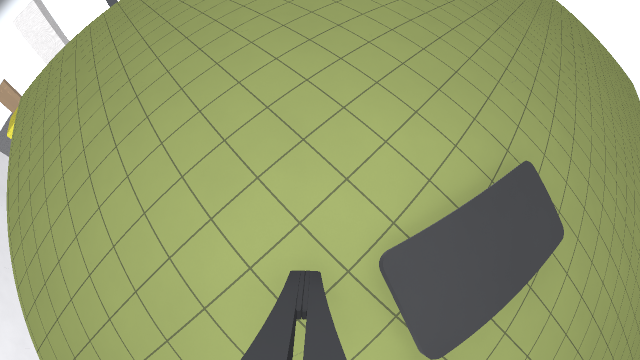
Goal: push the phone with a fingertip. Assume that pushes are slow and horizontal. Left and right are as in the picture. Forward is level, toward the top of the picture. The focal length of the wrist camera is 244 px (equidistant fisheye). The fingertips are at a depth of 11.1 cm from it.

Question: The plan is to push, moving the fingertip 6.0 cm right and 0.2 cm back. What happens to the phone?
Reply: It slides along with almost no turn.
